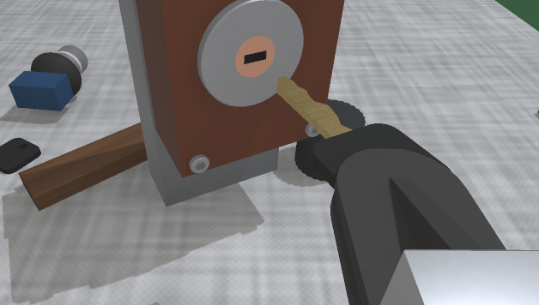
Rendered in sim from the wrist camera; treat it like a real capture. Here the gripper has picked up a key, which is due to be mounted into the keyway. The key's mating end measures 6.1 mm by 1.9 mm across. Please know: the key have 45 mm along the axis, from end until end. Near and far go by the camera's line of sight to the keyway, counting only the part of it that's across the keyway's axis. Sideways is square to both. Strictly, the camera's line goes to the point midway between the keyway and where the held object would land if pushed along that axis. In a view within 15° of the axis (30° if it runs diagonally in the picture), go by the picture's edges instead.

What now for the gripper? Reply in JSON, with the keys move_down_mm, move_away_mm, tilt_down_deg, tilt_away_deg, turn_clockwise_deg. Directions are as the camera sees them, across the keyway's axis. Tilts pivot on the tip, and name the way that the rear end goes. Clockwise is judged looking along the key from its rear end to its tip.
{"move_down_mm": 0.0, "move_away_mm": 0.0, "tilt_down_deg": 0, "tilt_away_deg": 0, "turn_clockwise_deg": 0}
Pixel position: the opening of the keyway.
(255, 57)
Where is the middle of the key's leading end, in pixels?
(281, 80)
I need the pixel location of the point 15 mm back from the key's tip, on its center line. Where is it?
(315, 111)
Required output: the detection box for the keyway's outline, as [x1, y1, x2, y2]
[243, 50, 266, 64]
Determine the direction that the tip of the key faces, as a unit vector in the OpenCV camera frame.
[-0.44, -0.57, 0.69]
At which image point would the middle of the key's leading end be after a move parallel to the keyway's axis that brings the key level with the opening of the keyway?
(255, 57)
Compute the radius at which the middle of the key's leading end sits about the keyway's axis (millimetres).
0 mm
